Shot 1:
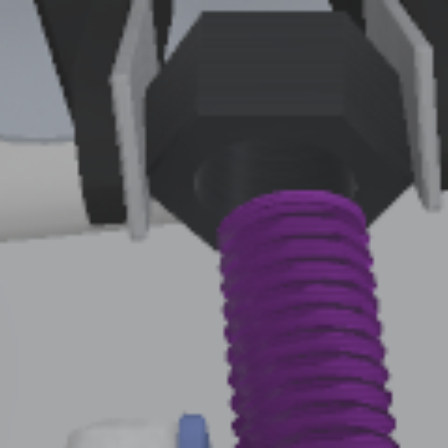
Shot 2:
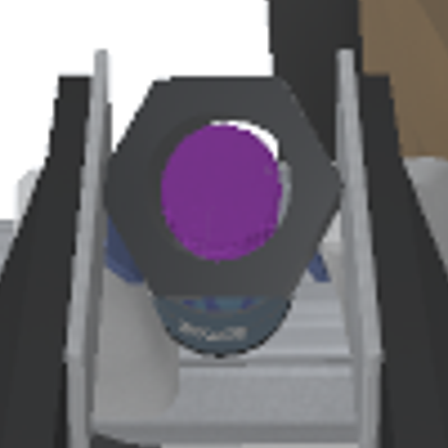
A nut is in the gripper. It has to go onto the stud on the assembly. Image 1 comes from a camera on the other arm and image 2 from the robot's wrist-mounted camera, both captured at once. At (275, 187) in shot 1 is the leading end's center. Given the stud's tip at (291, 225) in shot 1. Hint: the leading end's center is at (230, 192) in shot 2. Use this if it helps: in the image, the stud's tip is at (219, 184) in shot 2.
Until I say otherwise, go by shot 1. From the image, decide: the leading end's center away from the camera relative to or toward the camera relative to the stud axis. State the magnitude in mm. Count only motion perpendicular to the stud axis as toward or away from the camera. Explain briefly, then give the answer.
Leading end at (275, 187), stud at (291, 225)
Gap along the axis ≈ 3.6 mm
Pushed straight on, it lands at (280, 234)
Its miss has a component of 8.3 px away from the camera
Scale that way ≈ 7.39 px/mm
Offset = 8.3 / 7.39 = 1.1 mm
Answer: Away, 1.1 mm

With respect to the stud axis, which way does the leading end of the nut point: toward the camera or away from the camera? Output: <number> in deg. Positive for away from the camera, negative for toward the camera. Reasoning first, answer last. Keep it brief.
Leading end at (275, 187)
10 mm back along its center line: (278, 72)
If it were straight, that would be at (261, 64)
The difference has a component of 8.3 px away from the camera
At about 8.15 px/mm, that's 8.3 / 8.15 = 1.0 mm
Its back end leans asin(1.0 / 10) = 6° that way, so its leading end points toward the camera
Answer: -6

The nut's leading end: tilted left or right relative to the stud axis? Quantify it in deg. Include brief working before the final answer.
Leading end at (275, 187)
10 mm back along its center line: (278, 72)
If it were straight, that would be at (261, 64)
The difference has a component of 15.9 px right
At about 14.31 px/mm, that's 15.9 / 14.31 = 1.1 mm
Its back end leans asin(1.1 / 10) = 6° that way, so its leading end points left
Answer: Left, 6°
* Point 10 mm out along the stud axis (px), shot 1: (277, 97)
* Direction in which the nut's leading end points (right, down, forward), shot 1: [0.00, 0.81, -0.58]
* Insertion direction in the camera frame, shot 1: [0.11, 0.86, -0.50]
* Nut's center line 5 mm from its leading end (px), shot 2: (222, 188)
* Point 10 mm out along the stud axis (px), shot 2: (219, 163)
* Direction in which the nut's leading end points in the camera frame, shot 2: [0.11, 0.23, 0.97]
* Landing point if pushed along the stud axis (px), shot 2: (229, 199)

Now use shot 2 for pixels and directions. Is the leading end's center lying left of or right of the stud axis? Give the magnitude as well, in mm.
Right, 0.8 mm
